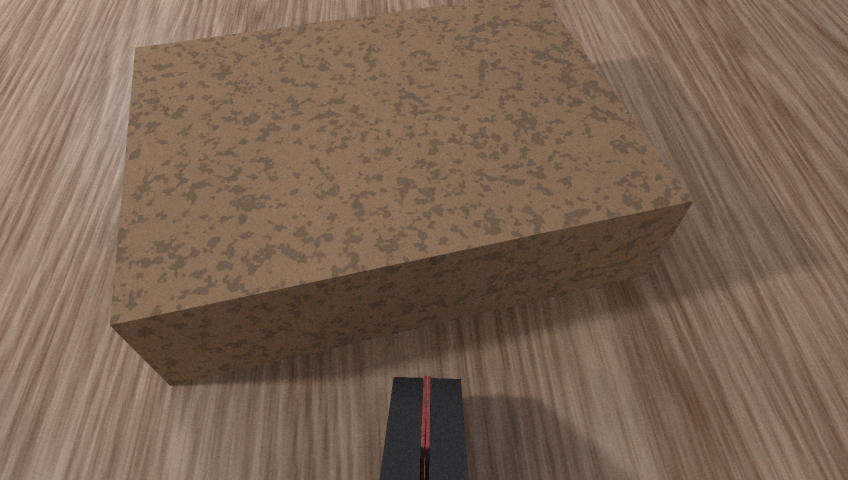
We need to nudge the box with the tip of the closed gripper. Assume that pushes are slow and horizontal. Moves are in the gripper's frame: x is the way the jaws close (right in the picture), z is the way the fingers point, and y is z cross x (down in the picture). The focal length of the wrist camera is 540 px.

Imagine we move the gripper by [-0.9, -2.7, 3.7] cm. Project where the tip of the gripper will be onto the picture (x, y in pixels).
[400, 254]

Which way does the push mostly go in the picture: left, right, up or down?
up

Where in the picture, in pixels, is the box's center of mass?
[384, 158]

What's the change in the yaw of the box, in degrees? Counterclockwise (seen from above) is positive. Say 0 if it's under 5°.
0
